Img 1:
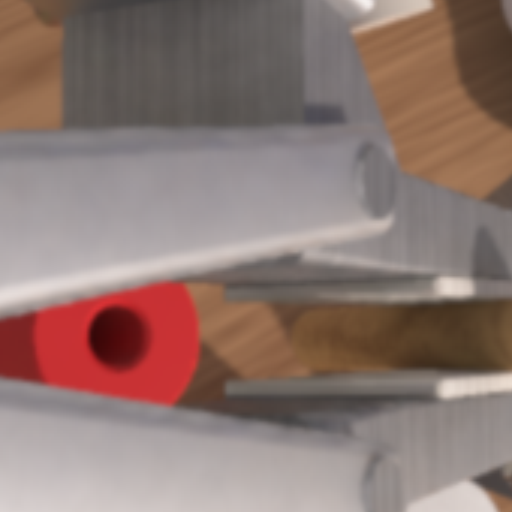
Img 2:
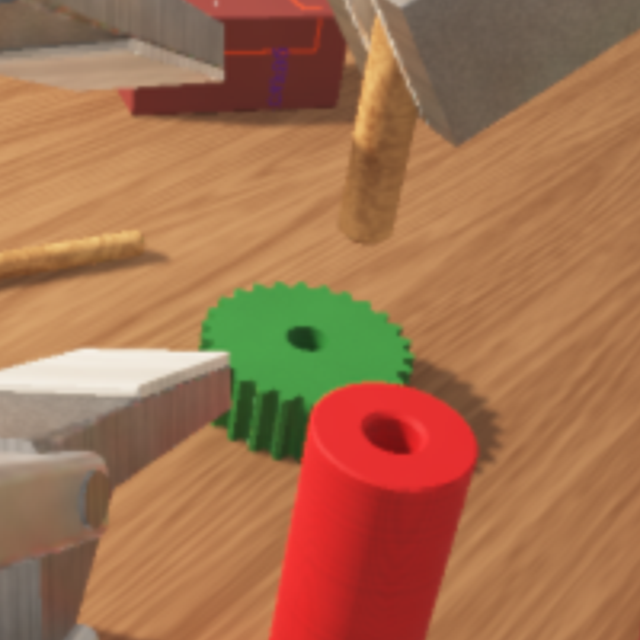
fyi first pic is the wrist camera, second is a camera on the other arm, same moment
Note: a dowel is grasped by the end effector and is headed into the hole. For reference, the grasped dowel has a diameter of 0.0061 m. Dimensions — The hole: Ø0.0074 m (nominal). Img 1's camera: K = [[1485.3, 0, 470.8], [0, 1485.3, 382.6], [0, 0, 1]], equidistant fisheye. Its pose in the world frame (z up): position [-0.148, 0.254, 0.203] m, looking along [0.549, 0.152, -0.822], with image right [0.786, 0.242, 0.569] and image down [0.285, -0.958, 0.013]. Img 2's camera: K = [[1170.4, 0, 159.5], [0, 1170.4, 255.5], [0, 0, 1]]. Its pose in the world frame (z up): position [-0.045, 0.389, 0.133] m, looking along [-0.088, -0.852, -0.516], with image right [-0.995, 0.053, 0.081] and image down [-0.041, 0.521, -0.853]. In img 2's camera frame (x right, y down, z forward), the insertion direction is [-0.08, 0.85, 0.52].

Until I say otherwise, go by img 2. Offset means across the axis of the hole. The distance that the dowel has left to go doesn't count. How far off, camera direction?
5.2 mm too close to the camera.

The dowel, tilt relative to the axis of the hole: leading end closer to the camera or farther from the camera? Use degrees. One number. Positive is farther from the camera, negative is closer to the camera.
0
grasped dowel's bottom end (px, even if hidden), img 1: [314, 339]
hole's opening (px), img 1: [118, 335]
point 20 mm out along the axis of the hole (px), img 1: [186, 332]
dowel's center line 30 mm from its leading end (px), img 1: [484, 335]
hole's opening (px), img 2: [394, 431]
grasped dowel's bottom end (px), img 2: [363, 234]
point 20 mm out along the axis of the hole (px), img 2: [425, 301]
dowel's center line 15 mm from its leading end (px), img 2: [387, 111]
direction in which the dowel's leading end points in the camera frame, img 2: [-0.08, 0.85, 0.52]
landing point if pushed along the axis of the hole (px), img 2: [322, 440]
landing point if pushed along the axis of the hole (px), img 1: [194, 342]

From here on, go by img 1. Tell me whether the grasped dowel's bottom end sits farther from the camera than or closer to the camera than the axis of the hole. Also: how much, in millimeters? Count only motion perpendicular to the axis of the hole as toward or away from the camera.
farther, 9.8 mm

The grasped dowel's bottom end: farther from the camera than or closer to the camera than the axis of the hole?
farther
